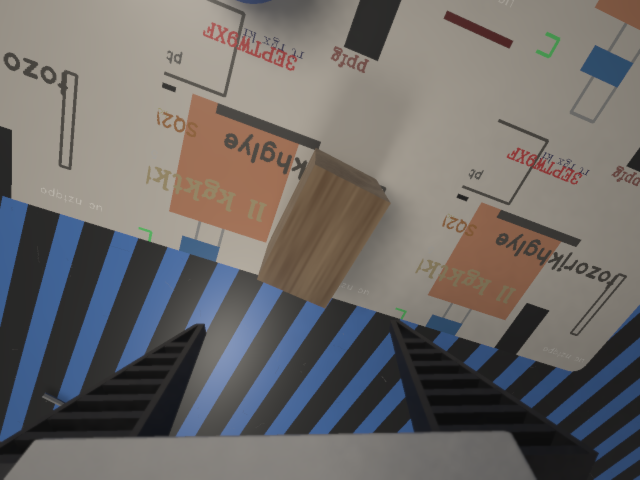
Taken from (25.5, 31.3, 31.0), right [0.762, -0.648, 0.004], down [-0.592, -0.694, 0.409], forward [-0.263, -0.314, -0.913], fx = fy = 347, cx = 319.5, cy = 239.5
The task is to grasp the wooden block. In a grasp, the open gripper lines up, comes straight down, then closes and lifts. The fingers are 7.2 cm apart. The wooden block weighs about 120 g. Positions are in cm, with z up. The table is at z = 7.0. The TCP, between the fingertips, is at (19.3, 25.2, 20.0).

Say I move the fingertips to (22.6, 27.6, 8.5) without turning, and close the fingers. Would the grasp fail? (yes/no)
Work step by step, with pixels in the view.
Open fingertips: (265, 164) and (376, 162)
Their height above the table: 1.5 cm
Way in: clear.
The fingers overlap it by 3.9 cm from their tips.
They meet a corner or a slope.
That's too steep for friction to hold.
Answer: yes

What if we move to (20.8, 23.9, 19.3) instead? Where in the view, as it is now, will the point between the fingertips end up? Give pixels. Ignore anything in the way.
(348, 316)

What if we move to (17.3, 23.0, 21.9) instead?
(294, 424)

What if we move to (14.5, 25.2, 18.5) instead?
(222, 360)

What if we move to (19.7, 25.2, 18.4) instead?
(307, 297)

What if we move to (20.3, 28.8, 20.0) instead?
(250, 248)

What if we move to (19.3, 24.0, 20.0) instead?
(317, 345)

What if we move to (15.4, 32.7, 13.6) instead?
(153, 199)

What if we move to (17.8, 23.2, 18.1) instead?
(304, 343)
